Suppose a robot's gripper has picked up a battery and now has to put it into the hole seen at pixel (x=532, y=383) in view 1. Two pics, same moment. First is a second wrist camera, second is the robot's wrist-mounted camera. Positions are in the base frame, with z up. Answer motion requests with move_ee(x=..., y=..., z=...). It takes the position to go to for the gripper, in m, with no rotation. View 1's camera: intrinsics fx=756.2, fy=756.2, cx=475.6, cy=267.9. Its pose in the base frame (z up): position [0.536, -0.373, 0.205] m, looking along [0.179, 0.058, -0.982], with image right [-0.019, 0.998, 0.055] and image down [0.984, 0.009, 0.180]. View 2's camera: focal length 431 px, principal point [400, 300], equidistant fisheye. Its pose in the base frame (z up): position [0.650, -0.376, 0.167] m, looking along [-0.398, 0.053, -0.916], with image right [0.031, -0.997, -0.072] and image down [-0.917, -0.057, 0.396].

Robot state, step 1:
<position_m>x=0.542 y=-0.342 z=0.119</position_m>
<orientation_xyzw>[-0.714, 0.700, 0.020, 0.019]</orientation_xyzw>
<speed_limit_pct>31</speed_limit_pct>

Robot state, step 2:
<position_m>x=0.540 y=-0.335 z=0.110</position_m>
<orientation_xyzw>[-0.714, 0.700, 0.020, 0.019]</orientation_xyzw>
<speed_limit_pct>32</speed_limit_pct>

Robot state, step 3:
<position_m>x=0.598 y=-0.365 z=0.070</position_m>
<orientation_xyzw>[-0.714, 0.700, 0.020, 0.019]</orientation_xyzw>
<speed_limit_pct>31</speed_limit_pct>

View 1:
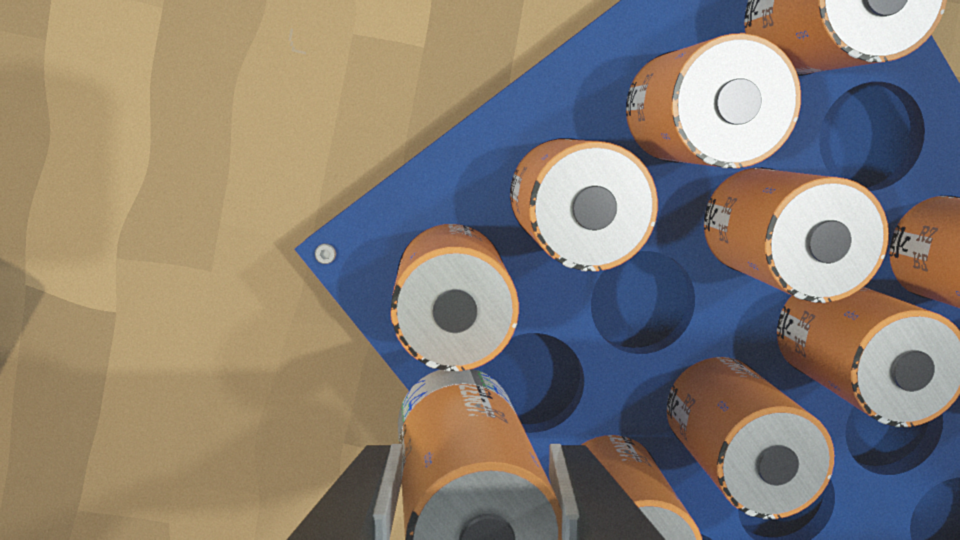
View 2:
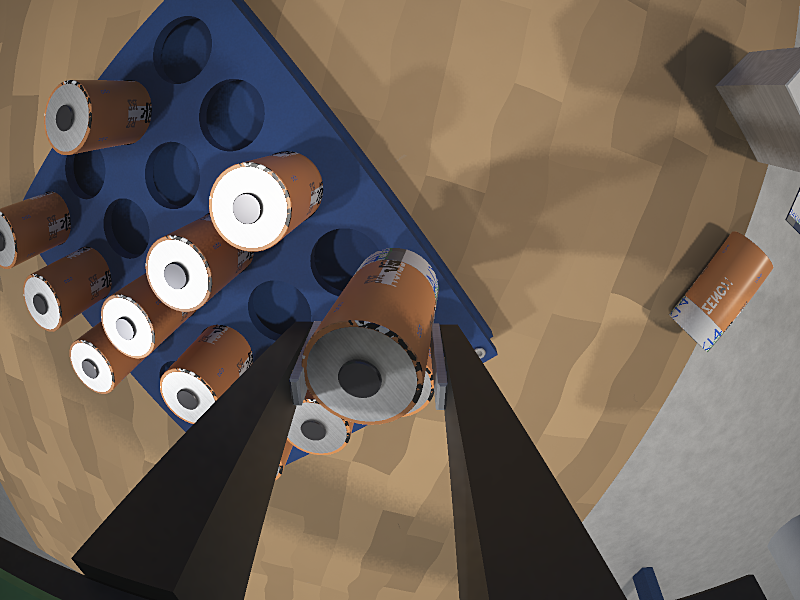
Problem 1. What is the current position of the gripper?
x=0.598 y=-0.365 z=0.070

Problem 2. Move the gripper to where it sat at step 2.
move_ee(x=0.540, y=-0.335, z=0.110)

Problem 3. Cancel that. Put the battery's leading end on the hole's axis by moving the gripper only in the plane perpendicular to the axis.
move_ee(x=0.597, y=-0.345, z=0.070)

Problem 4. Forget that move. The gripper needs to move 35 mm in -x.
move_ee(x=0.563, y=-0.365, z=0.070)
